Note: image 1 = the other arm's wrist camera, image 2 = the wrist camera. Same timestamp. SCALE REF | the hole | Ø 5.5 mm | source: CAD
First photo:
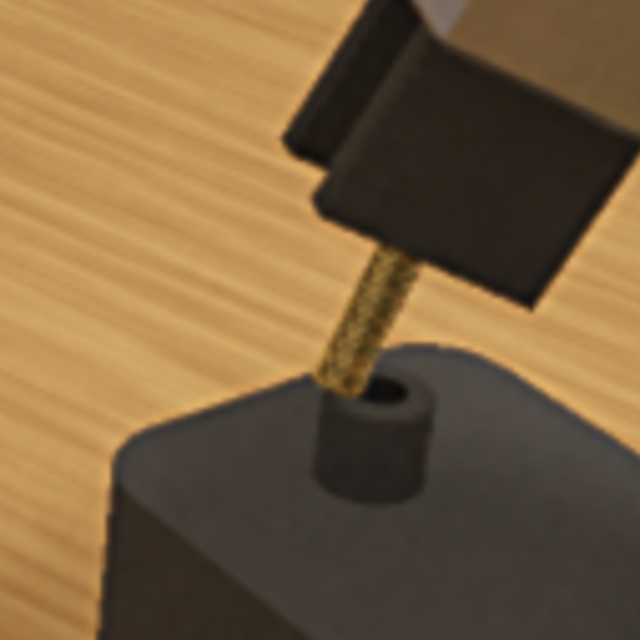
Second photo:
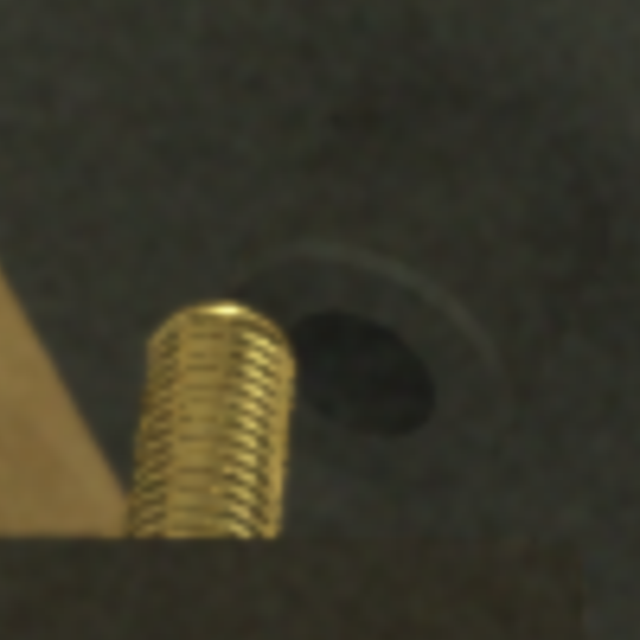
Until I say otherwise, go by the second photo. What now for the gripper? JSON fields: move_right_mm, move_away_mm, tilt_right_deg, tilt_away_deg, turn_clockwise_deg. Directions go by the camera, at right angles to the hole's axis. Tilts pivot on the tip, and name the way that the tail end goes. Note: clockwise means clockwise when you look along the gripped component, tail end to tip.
{"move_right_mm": 4.2, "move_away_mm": -1.8, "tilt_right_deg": -17, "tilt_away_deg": 10, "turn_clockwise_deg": 0}

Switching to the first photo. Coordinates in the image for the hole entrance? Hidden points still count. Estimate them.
[380, 390]

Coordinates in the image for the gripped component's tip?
[334, 384]

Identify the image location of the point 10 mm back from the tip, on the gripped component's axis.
[380, 293]

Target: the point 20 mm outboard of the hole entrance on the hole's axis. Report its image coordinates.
[407, 201]

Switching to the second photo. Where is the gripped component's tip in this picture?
[223, 354]

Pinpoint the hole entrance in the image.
[358, 375]

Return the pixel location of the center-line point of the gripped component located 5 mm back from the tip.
[210, 457]

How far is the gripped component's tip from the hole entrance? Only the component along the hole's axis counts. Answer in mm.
0.9 mm

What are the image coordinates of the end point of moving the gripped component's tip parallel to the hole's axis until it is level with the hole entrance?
[234, 337]

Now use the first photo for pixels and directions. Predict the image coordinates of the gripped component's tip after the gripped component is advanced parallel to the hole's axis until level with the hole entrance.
[333, 393]
